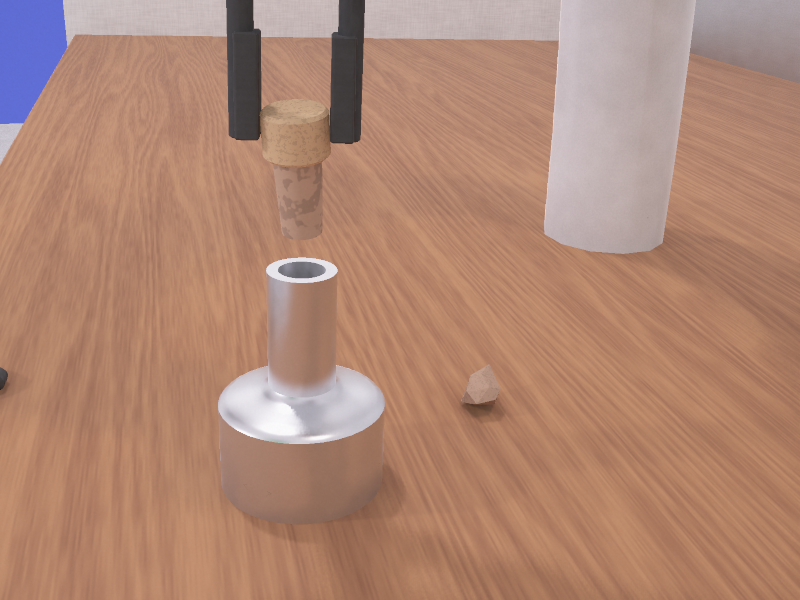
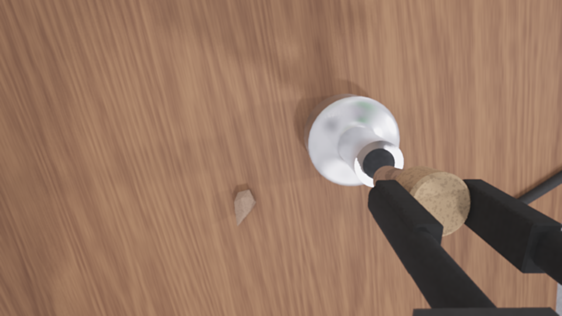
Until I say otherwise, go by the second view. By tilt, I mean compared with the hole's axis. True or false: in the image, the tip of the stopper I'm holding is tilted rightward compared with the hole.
False

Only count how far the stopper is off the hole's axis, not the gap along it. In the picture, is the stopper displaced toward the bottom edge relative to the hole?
Yes

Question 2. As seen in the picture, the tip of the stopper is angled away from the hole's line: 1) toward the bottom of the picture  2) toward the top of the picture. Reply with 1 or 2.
1
